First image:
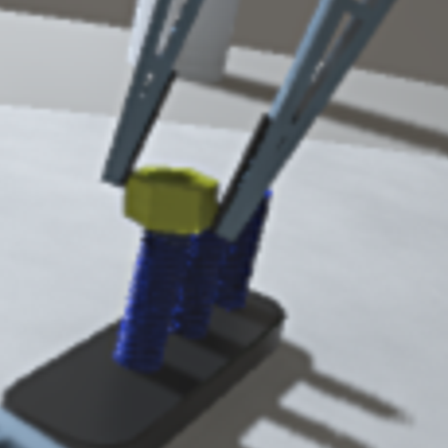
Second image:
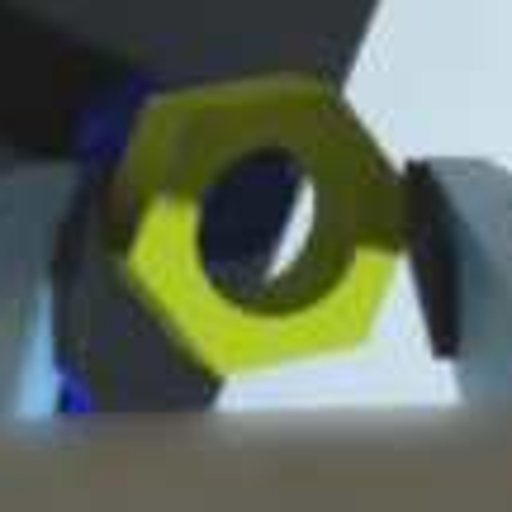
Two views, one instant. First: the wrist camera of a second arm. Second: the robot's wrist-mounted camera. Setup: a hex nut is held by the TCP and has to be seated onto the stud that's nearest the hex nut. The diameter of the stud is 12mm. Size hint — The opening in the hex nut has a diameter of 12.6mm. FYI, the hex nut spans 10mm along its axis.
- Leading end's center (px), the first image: (168, 219)
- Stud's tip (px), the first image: (167, 230)
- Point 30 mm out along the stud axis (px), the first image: (194, 108)
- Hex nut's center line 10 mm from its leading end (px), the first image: (173, 178)
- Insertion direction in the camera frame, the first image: [-0.16, 0.89, 0.42]
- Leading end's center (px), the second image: (234, 208)
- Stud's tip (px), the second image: (223, 193)
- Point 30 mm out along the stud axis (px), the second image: (324, 255)
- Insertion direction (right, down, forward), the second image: [-0.36, -0.07, 0.93]
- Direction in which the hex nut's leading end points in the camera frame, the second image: [-0.45, -0.09, 0.89]
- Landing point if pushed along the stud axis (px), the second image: (227, 204)
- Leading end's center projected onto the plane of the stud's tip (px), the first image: (166, 229)
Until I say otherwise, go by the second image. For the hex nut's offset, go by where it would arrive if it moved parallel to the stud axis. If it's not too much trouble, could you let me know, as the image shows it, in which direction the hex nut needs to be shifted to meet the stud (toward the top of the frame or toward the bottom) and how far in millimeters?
Toward the top of the frame, 1 mm
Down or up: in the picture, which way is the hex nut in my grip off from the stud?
down
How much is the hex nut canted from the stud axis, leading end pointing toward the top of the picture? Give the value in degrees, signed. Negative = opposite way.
1
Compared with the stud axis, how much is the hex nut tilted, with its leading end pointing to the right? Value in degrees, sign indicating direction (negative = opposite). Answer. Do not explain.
-6
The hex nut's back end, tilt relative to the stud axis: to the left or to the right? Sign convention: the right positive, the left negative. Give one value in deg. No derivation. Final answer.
6
